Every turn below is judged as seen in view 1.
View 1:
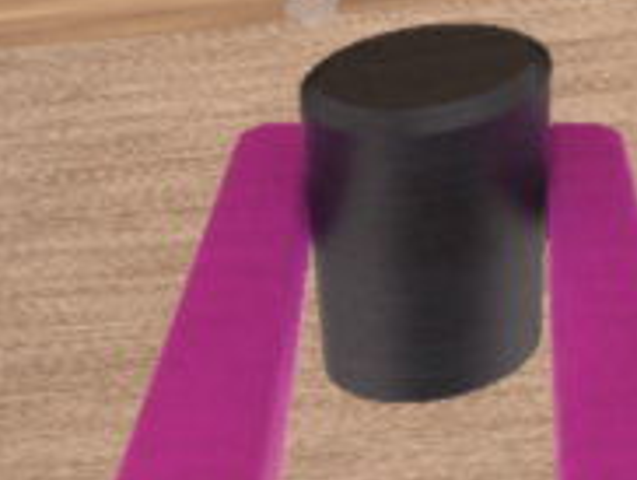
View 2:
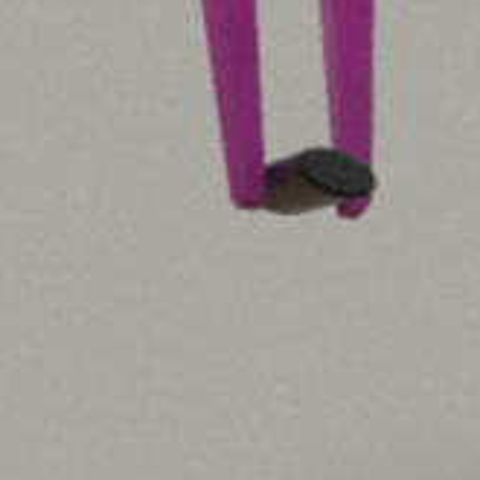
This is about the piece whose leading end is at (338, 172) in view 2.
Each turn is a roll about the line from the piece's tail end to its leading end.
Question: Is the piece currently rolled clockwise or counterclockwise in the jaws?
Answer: Counterclockwise
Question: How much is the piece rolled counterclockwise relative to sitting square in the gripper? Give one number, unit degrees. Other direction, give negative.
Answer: 12
